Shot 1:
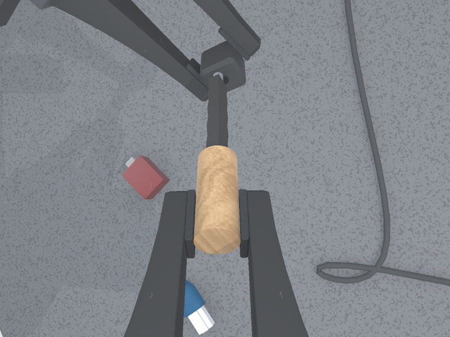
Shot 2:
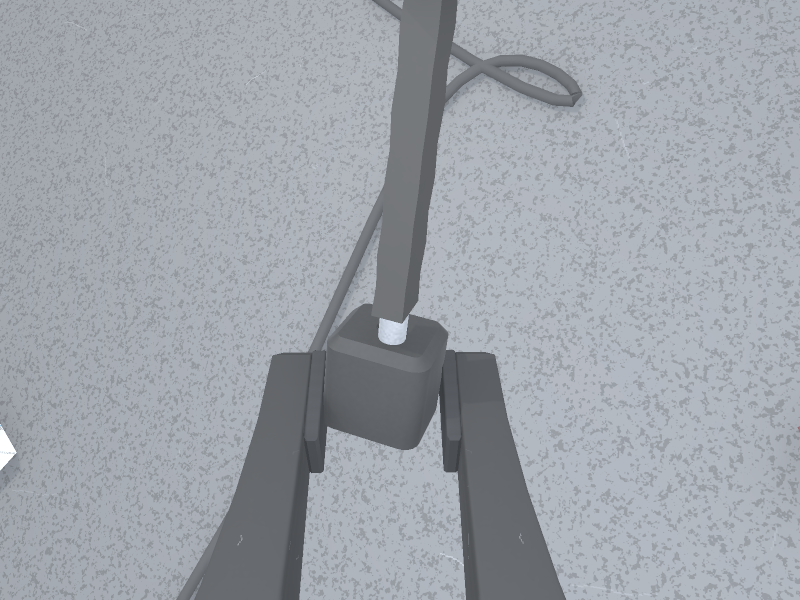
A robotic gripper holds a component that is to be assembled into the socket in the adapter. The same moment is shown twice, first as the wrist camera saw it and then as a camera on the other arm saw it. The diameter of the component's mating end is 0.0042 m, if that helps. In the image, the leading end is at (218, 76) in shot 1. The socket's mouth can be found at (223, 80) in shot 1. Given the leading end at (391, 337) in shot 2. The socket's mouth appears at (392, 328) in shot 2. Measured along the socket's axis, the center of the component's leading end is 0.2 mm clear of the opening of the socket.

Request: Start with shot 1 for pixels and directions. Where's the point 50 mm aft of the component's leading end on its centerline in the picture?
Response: (217, 162)
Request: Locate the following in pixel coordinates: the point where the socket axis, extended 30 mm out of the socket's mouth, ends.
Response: (223, 127)
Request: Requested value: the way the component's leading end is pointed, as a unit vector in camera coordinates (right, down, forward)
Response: [-0.01, -0.73, 0.69]
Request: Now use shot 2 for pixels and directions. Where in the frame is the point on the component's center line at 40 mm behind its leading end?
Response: (424, 58)
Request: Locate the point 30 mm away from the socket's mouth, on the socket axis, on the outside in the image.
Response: (415, 134)
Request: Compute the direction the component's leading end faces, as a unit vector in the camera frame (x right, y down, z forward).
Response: [-0.11, 0.87, 0.48]
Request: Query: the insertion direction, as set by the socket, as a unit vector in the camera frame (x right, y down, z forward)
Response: [-0.11, 0.87, 0.48]
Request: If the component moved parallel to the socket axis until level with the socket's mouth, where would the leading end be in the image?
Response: (391, 338)
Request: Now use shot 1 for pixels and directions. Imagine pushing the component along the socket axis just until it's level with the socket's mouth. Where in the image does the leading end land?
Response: (218, 76)
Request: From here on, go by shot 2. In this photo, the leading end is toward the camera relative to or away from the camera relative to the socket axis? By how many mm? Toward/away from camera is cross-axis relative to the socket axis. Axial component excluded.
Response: toward, 3.0 mm
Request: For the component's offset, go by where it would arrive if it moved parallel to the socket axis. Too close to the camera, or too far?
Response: Too close.
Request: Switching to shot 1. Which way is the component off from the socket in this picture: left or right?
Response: left
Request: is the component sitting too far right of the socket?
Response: no
